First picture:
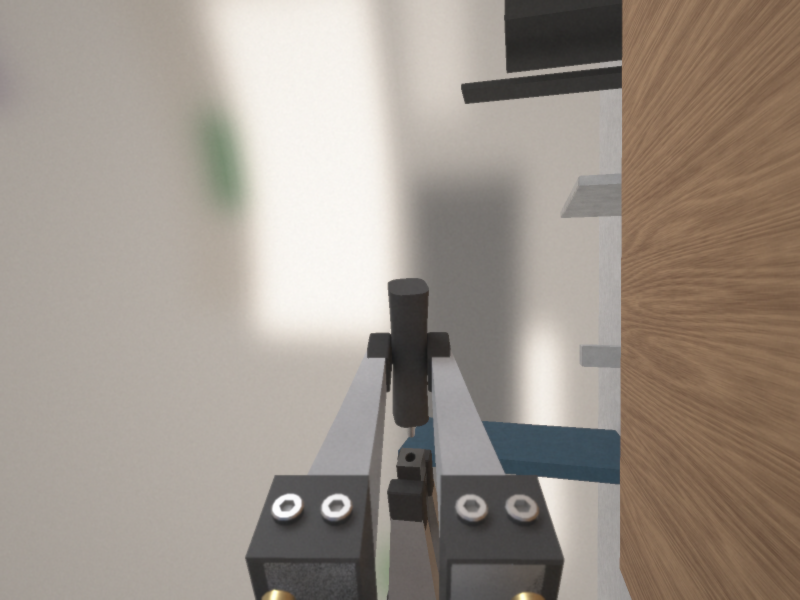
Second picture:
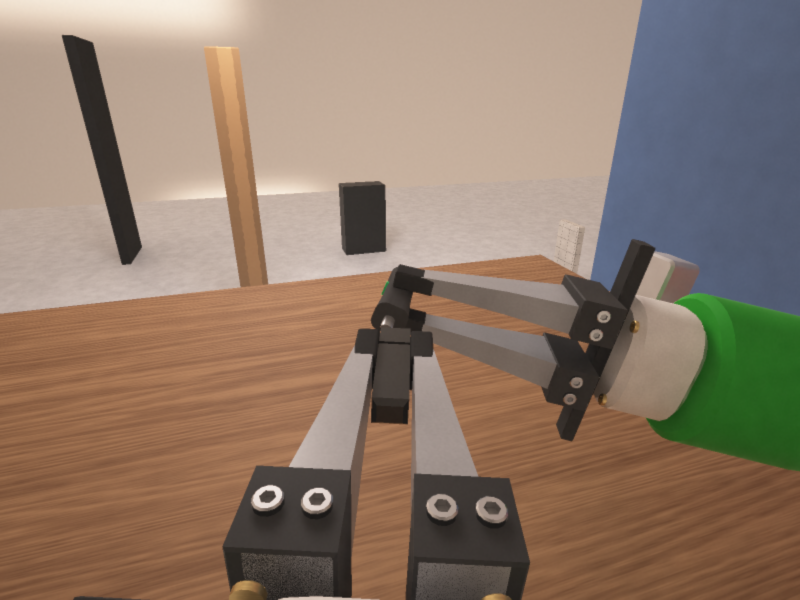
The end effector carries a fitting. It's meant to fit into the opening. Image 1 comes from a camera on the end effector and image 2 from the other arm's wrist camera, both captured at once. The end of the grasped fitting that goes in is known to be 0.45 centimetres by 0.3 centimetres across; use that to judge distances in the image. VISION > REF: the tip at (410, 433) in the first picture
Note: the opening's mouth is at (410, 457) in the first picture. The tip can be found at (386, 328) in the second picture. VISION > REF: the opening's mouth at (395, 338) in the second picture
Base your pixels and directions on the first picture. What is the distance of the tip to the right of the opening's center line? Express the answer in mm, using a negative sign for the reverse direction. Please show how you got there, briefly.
Tip at (410, 433), opening at (410, 457)
Gap along the axis ≈ 7.6 mm
Pushed straight in, it lands at (412, 450)
Its miss has a component of 2.3 px right
Scale that way ≈ 2.7 px/mm
Offset = 2.3 / 2.7 = 0.9 mm
Answer: 0.9

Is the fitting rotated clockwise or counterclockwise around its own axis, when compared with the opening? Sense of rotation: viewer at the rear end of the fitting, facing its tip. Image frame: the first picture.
counterclockwise

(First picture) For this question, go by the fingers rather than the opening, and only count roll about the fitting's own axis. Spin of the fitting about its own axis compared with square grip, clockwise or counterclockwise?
counterclockwise

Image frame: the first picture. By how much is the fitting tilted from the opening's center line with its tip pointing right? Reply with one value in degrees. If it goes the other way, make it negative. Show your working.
Tip at (410, 433)
50 mm back along its center line: (408, 311)
If it were straight, that would be at (399, 306)
The difference has a component of 8.3 px right
At about 3.04 px/mm, that's 8.3 / 3.04 = 2.7 mm
Its rear end leans asin(2.7 / 50) = 3° that way, so its tip points left
Answer: -3

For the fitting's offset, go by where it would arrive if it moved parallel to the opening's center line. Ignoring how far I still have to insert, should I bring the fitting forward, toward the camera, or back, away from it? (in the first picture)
I should bring it forward.

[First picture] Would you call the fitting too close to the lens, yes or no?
No

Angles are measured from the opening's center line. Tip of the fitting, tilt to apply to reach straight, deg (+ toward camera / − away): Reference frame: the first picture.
6°

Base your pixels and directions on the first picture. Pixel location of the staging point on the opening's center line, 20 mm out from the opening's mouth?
(406, 409)

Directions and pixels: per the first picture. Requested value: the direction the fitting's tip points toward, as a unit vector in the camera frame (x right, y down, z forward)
[0.03, 0.91, 0.41]

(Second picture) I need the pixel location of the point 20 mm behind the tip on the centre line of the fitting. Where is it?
(393, 308)

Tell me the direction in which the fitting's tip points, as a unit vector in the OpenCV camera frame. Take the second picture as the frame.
[-0.11, 0.34, -0.93]

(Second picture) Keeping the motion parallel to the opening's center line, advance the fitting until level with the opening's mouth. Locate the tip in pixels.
(385, 338)

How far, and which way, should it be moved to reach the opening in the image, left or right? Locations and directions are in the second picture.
3.6 mm right

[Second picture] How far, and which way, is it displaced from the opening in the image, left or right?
3.6 mm left

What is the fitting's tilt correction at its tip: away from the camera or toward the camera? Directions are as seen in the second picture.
The tip needs 4° away from the camera.
